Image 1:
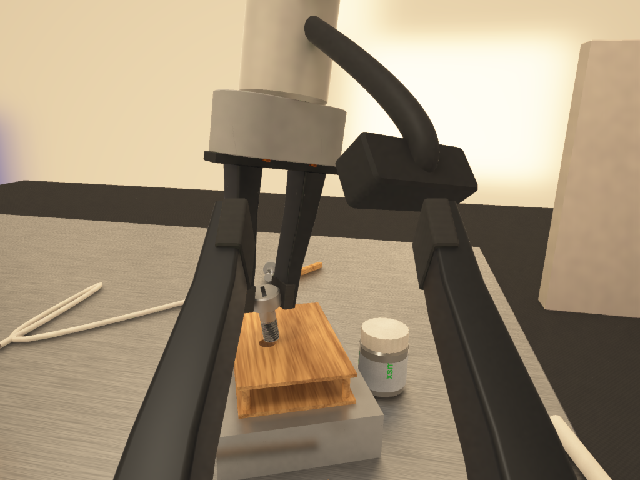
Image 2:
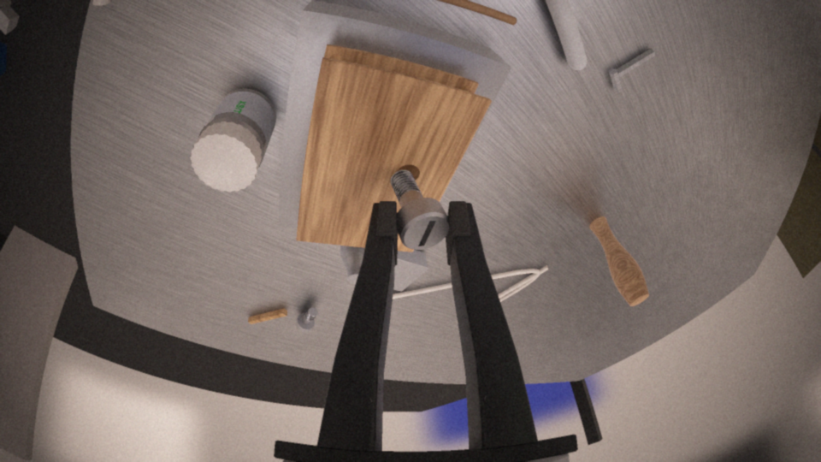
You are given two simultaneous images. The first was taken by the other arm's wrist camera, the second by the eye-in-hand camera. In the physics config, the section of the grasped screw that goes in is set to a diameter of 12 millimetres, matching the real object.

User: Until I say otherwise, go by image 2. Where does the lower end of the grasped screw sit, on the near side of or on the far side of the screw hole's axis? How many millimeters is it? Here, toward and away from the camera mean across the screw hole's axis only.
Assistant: far side, 0.1 mm
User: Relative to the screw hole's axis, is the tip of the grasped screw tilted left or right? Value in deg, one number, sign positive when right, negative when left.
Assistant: -10
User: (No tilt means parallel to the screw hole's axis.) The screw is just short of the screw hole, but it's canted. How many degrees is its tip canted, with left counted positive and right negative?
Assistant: +10°
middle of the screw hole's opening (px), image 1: (267, 343)
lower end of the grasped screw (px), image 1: (271, 338)
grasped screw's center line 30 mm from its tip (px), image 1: (265, 303)
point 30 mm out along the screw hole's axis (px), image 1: (266, 305)
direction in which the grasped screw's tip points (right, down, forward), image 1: [0.11, 0.92, 0.38]
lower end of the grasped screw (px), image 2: (401, 178)
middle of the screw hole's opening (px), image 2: (408, 173)
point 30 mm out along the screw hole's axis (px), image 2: (416, 216)
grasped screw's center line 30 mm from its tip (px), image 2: (419, 218)
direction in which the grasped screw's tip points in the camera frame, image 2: [-0.30, -0.71, 0.64]
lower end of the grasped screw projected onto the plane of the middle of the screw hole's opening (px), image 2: (400, 175)
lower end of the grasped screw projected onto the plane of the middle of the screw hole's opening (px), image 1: (271, 341)
